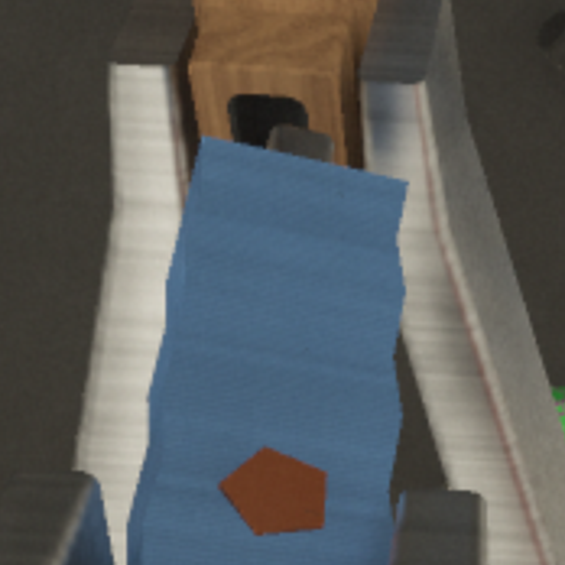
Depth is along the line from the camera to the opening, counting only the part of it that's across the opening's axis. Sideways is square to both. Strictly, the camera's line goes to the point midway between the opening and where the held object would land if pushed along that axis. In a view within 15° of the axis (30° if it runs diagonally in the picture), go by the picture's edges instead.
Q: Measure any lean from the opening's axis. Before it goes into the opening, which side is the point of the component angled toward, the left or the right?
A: It's angled toward the left.

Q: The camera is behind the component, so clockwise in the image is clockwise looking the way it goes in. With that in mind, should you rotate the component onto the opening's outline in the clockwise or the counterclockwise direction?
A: Rotate it in the counterclockwise direction.

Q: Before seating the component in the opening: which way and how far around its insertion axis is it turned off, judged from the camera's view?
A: clockwise 17°

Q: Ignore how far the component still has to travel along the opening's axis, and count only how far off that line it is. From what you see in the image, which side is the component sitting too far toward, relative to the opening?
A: The right

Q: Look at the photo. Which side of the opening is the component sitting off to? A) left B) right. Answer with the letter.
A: B

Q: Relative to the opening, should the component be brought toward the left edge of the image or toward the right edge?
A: It should be brought toward the left edge.

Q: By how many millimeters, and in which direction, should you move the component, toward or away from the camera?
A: 3 mm away from the camera

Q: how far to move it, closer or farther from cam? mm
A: farther, 3 mm
